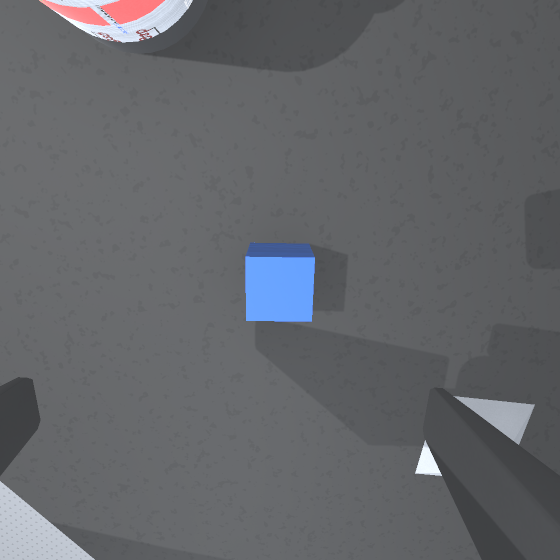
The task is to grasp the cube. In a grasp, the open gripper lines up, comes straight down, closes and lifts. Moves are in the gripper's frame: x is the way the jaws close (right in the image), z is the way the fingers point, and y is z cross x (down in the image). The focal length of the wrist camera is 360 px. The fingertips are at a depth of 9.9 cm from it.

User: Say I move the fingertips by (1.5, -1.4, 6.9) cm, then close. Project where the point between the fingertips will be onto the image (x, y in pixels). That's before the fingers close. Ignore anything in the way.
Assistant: (284, 281)

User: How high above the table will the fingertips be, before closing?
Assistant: 2.3 cm

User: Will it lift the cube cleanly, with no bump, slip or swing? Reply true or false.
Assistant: true
